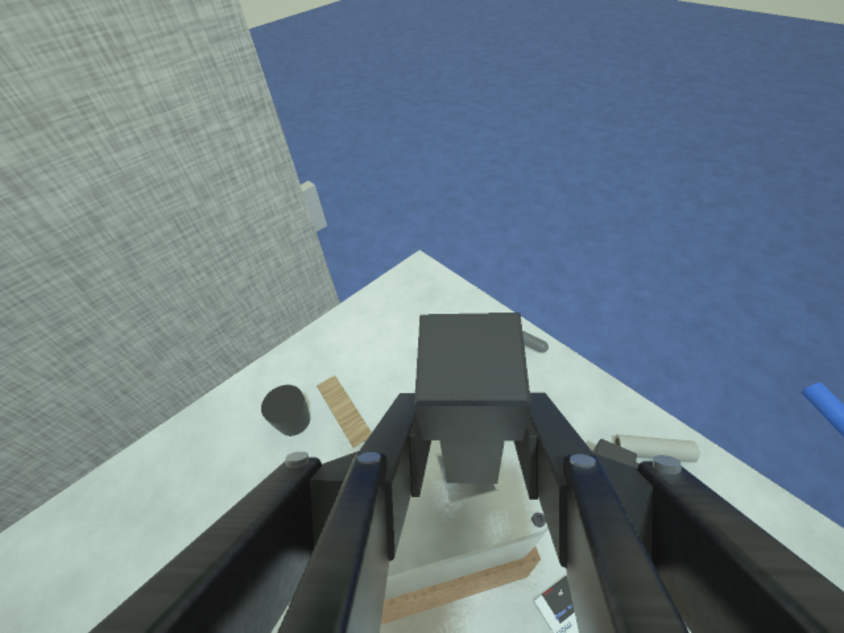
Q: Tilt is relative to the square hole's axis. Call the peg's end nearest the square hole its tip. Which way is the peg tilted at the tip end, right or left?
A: Right

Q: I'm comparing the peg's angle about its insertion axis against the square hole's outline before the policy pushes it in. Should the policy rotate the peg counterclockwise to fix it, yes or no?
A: Yes.

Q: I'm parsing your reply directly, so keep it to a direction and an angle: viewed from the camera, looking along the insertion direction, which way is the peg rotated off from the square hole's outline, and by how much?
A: clockwise 17°

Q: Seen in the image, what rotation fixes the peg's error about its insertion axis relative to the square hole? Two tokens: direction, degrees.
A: anticlockwise 17

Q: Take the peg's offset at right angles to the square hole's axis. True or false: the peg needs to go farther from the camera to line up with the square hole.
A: True

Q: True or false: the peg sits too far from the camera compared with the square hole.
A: False

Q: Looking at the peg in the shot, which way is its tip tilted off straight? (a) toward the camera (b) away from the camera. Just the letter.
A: b

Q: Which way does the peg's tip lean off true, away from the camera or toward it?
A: Away

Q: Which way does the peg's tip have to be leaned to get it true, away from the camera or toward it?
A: Toward
